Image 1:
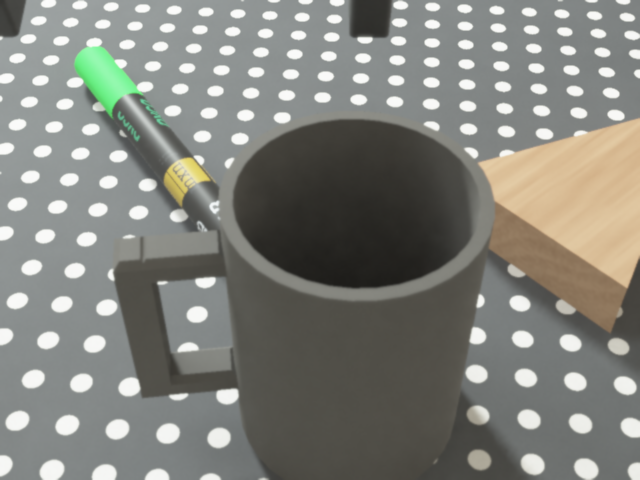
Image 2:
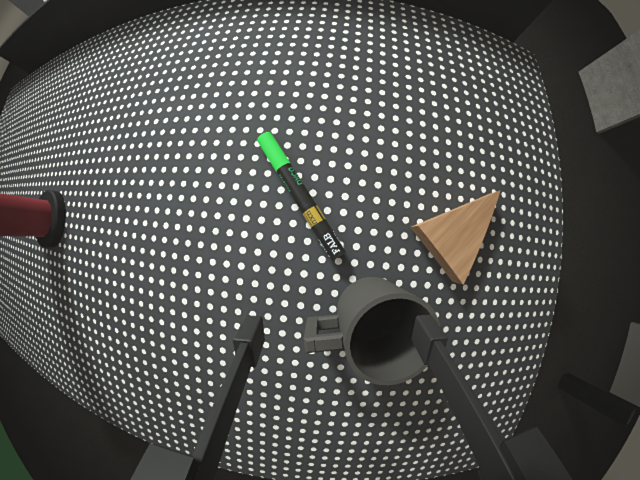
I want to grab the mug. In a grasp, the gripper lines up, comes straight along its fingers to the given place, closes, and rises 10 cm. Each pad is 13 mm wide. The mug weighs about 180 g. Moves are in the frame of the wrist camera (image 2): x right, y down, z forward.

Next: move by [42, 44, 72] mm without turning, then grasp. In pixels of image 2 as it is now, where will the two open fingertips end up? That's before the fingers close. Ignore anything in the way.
[337, 350] and [426, 345]

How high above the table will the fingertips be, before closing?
53 mm

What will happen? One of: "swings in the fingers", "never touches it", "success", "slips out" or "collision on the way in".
success
